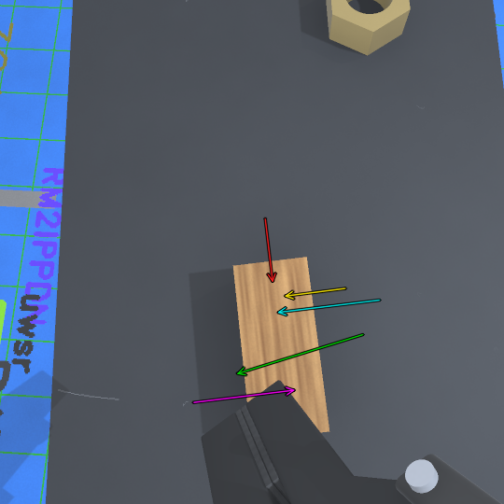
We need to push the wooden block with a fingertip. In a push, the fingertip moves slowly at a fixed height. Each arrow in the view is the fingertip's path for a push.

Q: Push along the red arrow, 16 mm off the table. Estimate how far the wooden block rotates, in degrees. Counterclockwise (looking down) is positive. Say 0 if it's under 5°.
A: 0
